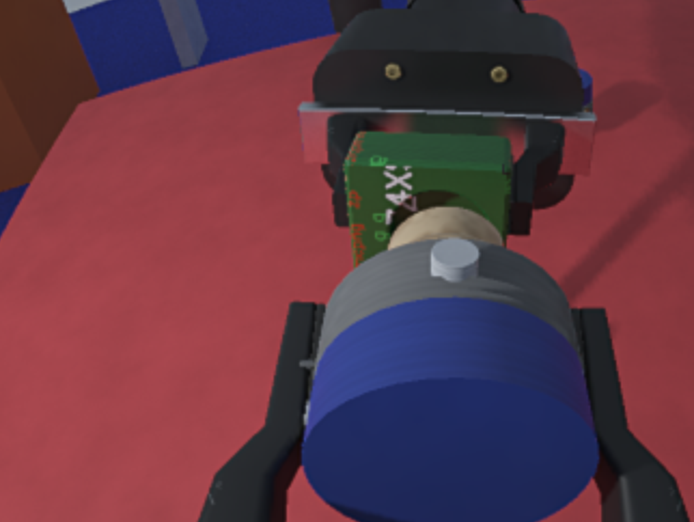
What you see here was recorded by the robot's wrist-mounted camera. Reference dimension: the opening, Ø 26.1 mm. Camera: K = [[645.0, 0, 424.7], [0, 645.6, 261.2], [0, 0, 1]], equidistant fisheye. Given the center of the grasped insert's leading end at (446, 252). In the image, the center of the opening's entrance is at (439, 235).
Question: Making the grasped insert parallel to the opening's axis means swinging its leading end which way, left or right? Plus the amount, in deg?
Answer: 6° right
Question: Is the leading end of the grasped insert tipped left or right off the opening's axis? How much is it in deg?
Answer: 6° left
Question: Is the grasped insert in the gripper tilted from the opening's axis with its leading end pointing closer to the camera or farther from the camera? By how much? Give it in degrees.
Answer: 0°
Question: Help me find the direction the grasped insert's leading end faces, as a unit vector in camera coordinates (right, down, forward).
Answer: [0.01, -0.62, 0.78]
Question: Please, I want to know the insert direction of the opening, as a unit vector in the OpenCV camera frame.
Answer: [0.11, -0.61, 0.79]
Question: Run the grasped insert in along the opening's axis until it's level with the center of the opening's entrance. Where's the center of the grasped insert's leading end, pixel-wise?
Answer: (457, 175)
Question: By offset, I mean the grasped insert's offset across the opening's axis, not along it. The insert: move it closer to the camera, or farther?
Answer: Farther
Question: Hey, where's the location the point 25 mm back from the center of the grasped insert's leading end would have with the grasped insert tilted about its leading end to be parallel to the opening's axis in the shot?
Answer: (434, 339)
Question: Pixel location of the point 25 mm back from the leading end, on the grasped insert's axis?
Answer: (448, 341)
